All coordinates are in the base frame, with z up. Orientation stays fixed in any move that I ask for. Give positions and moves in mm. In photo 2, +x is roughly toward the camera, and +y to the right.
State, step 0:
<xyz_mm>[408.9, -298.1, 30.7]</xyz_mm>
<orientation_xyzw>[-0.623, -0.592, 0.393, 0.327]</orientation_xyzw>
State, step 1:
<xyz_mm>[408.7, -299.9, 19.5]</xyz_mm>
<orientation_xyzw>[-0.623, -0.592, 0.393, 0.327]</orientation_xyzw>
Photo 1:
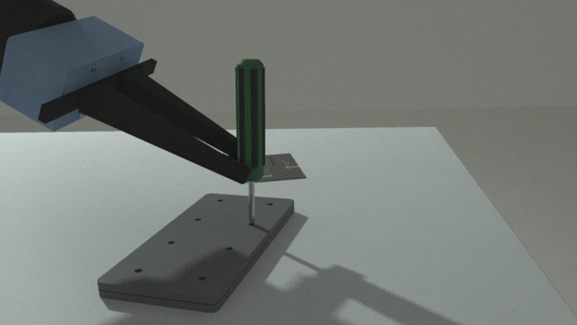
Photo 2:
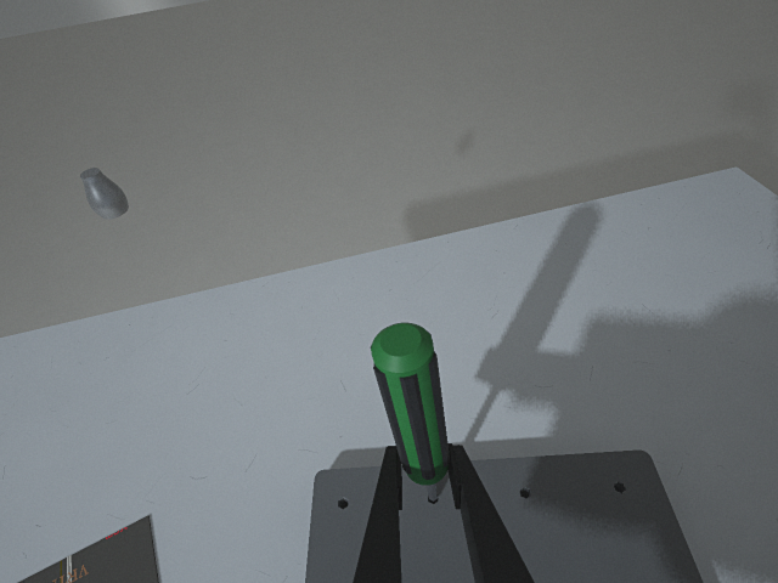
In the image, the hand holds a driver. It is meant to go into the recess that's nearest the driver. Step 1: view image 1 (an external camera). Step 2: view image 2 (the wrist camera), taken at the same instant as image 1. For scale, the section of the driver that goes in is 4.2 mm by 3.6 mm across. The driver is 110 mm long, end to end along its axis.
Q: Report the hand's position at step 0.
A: [408.9, -298.1, 30.7]

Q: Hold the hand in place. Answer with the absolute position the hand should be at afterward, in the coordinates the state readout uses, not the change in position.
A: [408.7, -299.9, 19.5]

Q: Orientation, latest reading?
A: [-0.623, -0.592, 0.393, 0.327]
